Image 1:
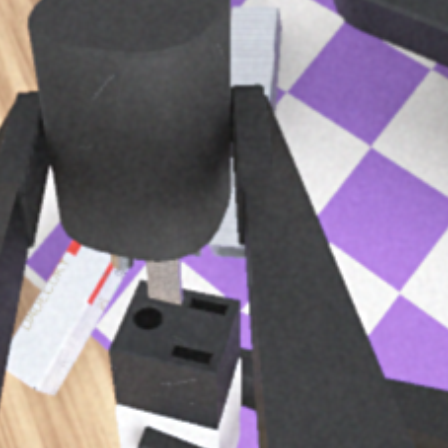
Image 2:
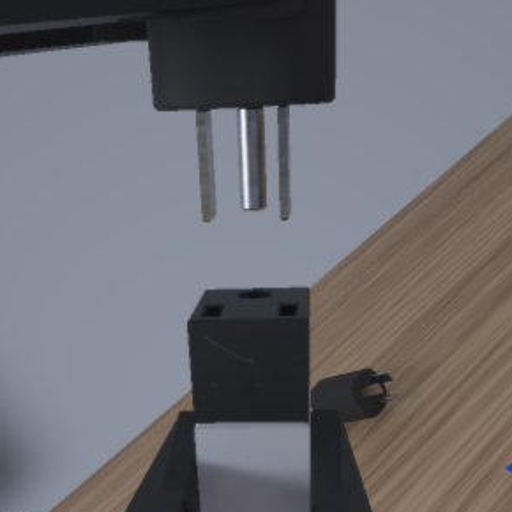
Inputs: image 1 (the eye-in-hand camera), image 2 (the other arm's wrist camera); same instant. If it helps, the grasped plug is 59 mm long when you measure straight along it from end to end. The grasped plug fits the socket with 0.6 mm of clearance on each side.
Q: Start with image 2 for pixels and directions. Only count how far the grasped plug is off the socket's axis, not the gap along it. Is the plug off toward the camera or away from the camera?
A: away from the camera
